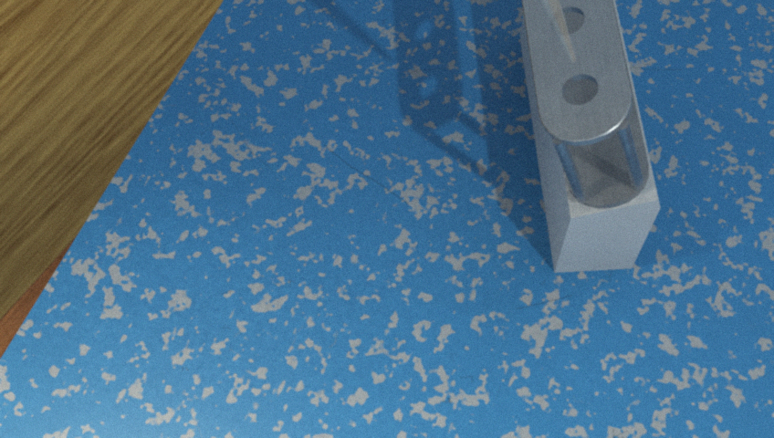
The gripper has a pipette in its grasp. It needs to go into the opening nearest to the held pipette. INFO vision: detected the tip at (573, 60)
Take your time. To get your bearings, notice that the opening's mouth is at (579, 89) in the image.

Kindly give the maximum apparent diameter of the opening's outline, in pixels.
38
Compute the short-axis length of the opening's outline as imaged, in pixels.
30
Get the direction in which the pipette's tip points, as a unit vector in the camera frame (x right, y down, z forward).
[0.43, 0.63, 0.64]
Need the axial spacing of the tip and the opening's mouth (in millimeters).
19.4
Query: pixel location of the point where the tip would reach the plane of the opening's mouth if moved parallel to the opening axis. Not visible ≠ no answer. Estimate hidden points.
(583, 90)
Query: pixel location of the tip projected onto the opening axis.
(569, 58)
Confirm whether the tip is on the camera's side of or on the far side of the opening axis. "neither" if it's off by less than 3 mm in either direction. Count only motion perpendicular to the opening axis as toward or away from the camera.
neither
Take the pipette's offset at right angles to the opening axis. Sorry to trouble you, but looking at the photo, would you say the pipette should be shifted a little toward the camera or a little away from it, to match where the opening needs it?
away
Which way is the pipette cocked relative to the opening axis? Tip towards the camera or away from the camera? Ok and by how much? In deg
16° towards
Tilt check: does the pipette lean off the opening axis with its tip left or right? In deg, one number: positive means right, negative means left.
3
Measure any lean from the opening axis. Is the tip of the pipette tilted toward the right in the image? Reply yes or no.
yes
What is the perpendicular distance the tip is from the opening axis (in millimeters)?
1.4
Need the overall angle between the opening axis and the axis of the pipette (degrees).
16
